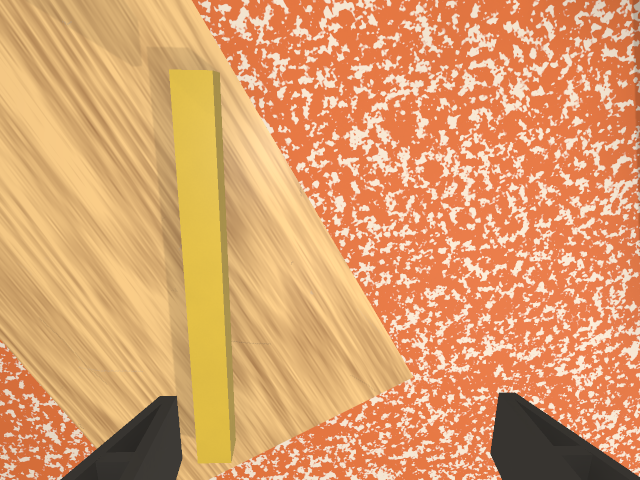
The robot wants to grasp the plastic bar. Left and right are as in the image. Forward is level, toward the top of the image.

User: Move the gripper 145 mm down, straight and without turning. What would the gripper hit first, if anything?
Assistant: Nothing
